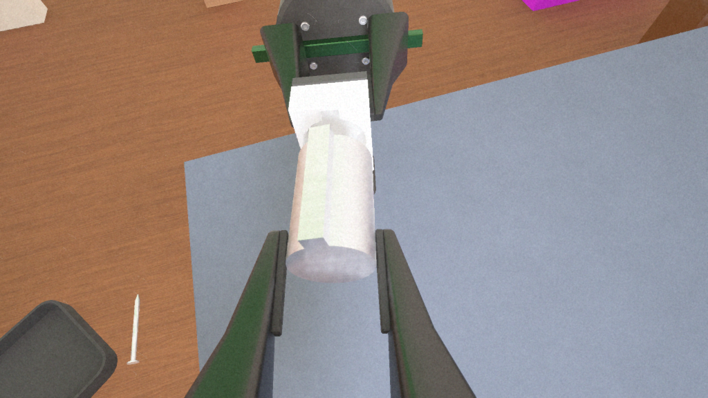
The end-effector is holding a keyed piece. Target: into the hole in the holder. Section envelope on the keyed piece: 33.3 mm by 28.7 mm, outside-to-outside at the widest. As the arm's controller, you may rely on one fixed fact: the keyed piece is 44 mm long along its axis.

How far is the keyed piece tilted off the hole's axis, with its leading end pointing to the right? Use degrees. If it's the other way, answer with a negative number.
1
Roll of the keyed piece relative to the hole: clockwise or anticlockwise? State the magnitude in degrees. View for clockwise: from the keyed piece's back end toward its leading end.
anticlockwise, 9°
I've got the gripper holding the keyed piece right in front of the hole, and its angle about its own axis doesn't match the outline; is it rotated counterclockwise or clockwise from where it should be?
It's rotated 9° counterclockwise from where it should be.
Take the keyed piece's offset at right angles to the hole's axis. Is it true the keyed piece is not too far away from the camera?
Yes
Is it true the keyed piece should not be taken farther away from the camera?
No
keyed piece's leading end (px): [335, 161]
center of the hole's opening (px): [335, 143]
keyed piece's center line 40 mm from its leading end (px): [331, 254]
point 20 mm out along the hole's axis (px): [335, 177]
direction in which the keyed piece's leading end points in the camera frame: [0.00, -0.82, 0.57]
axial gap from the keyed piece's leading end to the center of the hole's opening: 24 mm
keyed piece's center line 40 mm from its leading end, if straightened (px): [334, 254]
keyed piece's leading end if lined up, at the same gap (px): [335, 184]
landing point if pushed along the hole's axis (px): [335, 119]
